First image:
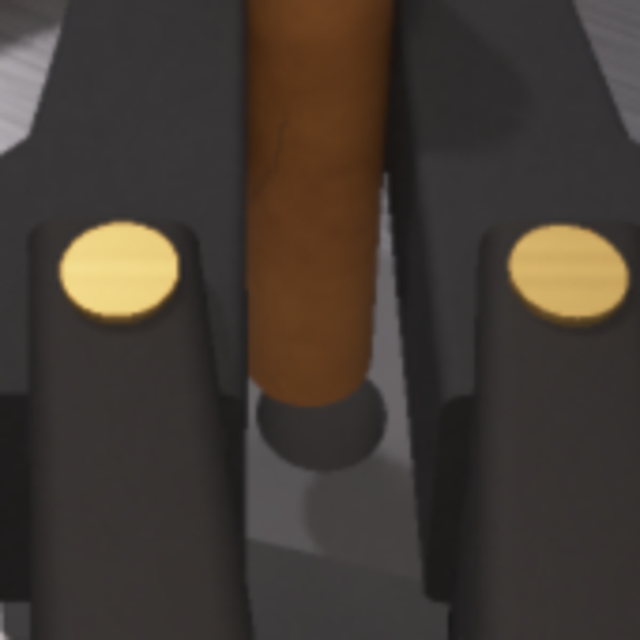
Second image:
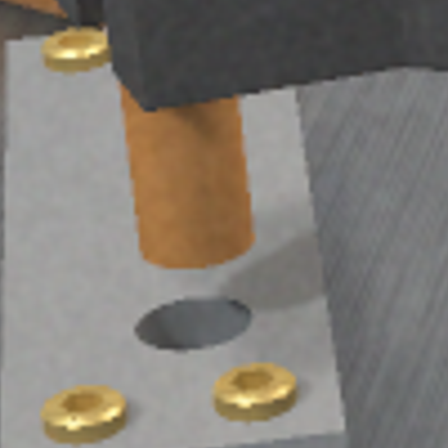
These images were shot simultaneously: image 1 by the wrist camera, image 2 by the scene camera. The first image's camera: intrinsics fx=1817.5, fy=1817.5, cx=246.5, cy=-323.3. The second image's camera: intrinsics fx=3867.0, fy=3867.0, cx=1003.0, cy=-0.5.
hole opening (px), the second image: [194, 323]
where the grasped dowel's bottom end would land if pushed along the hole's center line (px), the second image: [207, 327]
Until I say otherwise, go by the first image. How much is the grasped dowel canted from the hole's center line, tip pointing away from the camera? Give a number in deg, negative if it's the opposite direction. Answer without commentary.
0
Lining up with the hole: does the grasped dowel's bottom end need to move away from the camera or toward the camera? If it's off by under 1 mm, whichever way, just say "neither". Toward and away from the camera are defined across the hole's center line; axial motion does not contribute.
neither
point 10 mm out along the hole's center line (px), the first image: [326, 299]
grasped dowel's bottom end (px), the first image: [306, 350]
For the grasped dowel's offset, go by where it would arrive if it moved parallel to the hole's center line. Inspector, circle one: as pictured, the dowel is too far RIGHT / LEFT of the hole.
Left
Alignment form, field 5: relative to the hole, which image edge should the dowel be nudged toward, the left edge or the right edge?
Right edge
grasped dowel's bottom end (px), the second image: [197, 243]
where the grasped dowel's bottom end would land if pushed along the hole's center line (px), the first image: [303, 422]
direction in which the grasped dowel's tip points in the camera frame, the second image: [0.03, 0.92, 0.39]
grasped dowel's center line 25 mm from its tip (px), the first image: [318, 22]
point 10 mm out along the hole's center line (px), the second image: [178, 192]
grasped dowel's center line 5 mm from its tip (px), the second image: [189, 177]
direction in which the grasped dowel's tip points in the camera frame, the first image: [-0.01, 0.86, 0.50]
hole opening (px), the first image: [321, 413]
